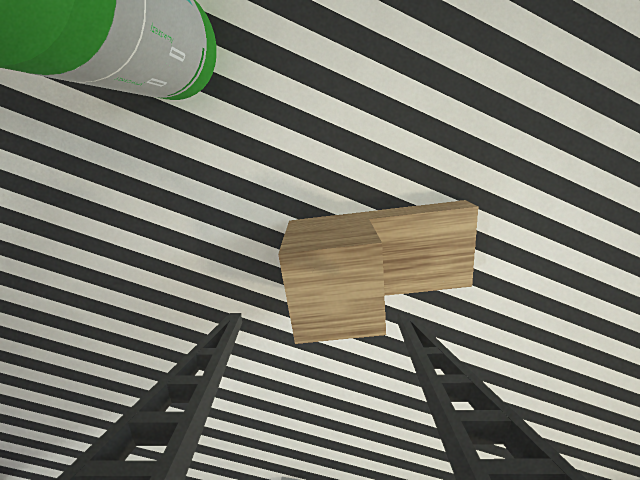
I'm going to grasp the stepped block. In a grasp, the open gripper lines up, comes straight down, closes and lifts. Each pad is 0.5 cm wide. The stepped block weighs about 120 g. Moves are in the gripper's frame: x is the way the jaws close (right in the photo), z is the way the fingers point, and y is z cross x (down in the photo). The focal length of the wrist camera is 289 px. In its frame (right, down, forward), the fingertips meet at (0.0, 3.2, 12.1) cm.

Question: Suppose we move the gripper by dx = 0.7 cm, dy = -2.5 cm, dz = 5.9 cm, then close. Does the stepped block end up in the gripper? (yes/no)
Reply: no

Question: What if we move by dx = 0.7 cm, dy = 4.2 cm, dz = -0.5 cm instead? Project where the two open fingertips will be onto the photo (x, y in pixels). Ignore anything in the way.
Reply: (263, 401) and (406, 401)

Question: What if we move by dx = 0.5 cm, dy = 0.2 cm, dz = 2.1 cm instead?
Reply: (263, 294) and (396, 293)

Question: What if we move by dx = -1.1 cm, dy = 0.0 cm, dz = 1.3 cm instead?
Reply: (224, 299) and (365, 299)

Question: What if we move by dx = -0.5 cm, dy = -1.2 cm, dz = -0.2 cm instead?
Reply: (225, 295) and (390, 294)

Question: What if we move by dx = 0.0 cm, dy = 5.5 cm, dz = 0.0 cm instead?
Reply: (253, 412) and (386, 411)

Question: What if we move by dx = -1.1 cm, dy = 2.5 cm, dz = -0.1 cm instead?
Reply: (221, 366) and (367, 366)

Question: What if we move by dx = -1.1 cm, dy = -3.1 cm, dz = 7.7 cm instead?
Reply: (250, 200) and (353, 200)

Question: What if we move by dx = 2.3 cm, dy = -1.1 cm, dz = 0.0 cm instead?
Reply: (296, 294) and (457, 293)
